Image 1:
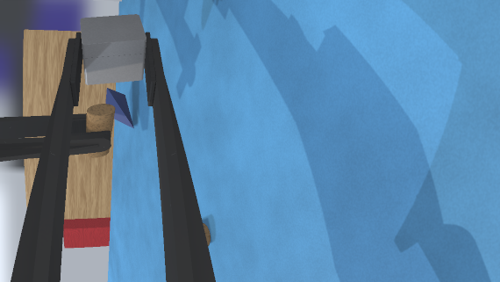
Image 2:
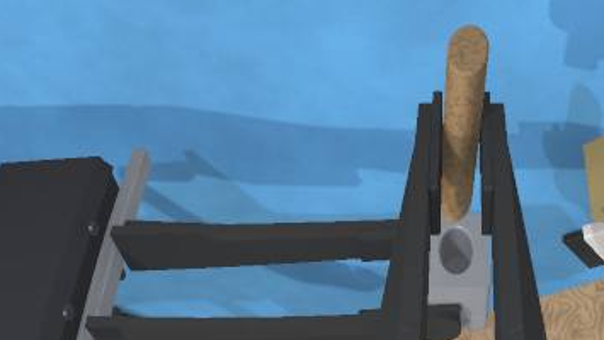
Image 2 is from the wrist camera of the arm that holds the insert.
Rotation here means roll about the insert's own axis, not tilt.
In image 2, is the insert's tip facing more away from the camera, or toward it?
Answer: away
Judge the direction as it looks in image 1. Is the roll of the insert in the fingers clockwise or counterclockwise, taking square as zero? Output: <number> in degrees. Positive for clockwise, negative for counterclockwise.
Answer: -7
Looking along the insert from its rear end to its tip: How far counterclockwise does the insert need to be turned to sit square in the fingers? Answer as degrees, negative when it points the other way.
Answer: 7
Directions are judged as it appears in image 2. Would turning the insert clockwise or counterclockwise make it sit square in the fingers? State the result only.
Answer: counterclockwise
